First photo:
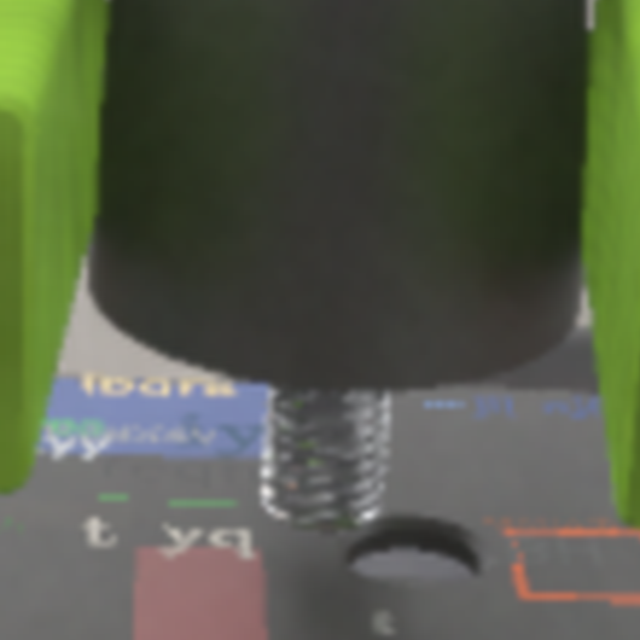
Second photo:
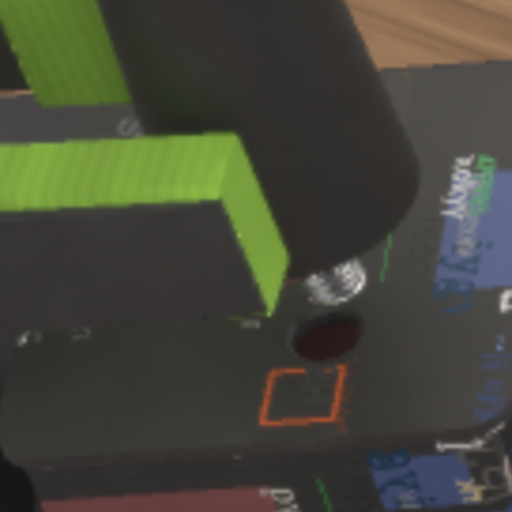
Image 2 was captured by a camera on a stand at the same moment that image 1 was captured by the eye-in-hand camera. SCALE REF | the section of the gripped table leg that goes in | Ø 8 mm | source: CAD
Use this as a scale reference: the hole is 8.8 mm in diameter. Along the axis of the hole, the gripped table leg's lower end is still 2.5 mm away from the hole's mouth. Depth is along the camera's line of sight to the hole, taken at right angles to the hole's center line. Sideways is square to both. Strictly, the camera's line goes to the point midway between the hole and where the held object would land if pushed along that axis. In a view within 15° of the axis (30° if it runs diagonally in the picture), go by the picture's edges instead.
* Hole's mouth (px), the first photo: [414, 550]
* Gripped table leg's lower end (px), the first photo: [322, 504]
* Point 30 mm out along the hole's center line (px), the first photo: [444, 110]
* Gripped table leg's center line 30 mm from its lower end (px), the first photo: [346, 66]
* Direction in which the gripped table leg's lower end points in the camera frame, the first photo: [-0.05, 0.92, 0.39]
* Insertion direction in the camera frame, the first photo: [-0.05, 0.93, 0.36]
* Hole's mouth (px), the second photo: [324, 333]
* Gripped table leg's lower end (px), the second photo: [335, 285]
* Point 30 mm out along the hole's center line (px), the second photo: [261, 159]
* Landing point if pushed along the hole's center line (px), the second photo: [340, 299]
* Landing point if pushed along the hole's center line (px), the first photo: [320, 539]
